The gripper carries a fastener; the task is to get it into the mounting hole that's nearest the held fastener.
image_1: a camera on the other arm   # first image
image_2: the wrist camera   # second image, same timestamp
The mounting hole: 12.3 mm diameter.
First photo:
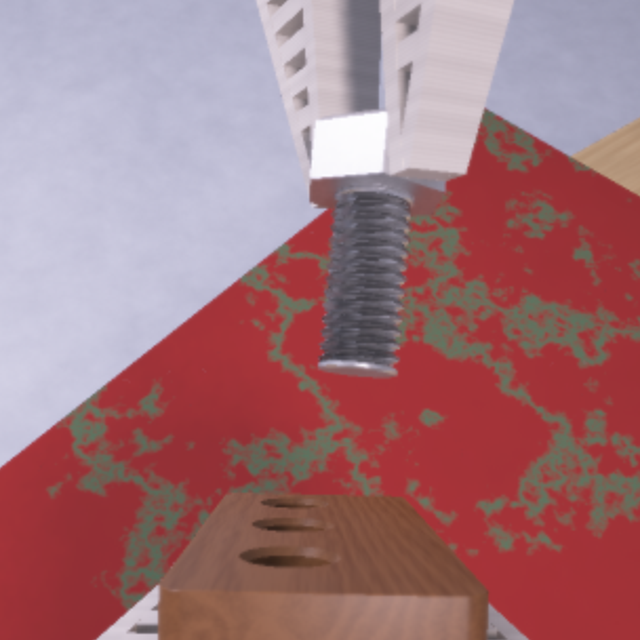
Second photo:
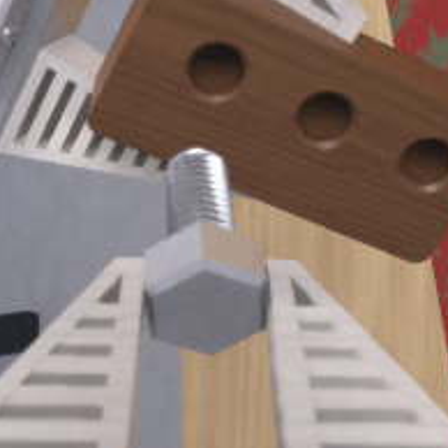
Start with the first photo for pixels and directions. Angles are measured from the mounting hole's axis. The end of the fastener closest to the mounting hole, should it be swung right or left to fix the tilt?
It should be swung right.

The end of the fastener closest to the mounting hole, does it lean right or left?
It leans left.

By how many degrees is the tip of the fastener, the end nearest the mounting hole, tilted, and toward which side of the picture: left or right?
4° to the left

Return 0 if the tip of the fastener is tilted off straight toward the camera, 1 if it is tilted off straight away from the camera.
0

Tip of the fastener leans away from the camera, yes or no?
No

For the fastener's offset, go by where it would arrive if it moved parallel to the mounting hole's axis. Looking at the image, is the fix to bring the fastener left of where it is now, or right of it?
The fix is to bring it left.

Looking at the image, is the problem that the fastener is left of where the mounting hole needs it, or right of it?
It's right of it.
